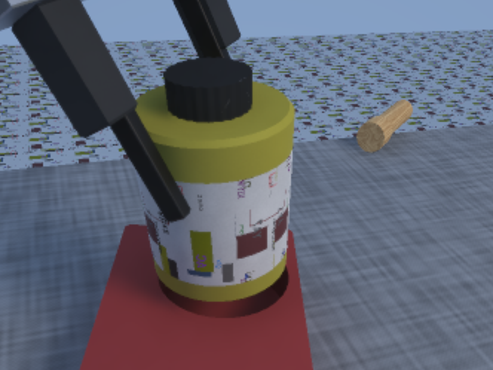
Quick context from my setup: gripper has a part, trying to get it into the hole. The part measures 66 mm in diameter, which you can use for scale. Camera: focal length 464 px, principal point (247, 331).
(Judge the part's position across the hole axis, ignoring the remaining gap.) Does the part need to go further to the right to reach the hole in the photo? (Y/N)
Y

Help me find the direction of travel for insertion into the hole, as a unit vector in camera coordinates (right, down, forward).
[-0.05, 0.71, 0.70]

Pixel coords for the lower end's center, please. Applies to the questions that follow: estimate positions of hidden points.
(220, 260)

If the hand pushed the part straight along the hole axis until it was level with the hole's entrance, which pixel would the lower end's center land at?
(220, 277)

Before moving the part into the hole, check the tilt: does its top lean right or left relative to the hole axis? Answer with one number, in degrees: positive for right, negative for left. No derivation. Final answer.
-3

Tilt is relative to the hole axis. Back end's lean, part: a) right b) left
b

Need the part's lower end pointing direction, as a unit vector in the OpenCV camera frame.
[0.01, 0.69, 0.73]

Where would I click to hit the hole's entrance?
(223, 273)

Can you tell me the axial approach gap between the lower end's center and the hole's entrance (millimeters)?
11.0

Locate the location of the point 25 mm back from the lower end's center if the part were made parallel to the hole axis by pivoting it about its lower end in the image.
(221, 216)

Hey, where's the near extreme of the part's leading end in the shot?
(220, 301)

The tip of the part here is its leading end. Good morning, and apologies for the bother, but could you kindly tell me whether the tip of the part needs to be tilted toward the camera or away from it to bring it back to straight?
Toward

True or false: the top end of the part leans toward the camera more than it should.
True

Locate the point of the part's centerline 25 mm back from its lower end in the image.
(218, 217)

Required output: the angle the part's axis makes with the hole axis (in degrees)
4
